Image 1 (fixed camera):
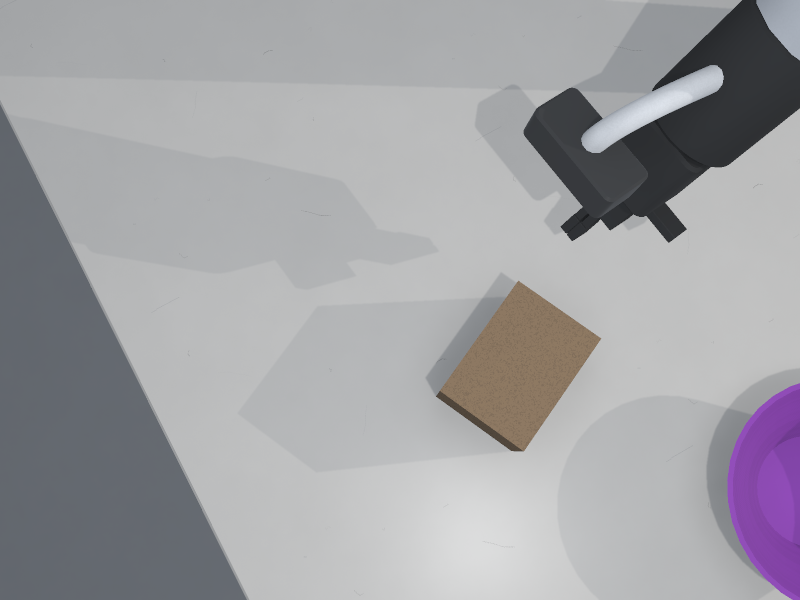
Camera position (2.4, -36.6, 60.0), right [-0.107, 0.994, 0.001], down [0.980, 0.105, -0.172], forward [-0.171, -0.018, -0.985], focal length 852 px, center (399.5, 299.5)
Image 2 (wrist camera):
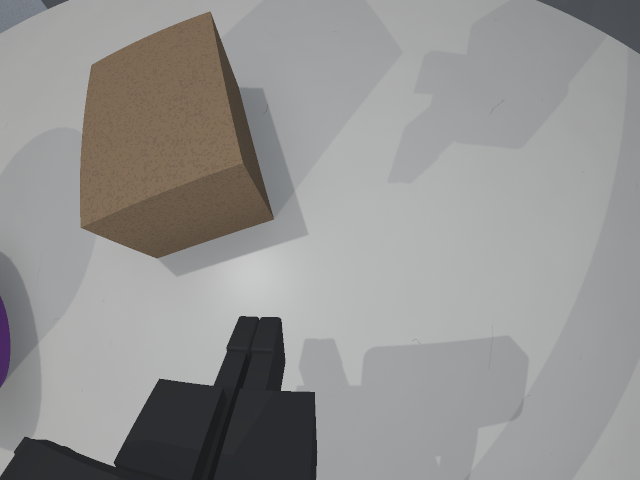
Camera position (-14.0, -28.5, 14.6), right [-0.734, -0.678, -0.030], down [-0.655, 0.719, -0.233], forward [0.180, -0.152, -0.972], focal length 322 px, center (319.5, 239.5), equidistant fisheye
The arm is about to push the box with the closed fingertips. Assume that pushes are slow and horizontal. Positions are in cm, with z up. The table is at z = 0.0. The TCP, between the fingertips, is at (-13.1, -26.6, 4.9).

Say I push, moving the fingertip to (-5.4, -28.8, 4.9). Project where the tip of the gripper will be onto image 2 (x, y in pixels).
(166, 146)

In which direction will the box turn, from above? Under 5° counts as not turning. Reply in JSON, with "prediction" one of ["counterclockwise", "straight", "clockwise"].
{"prediction": "straight"}
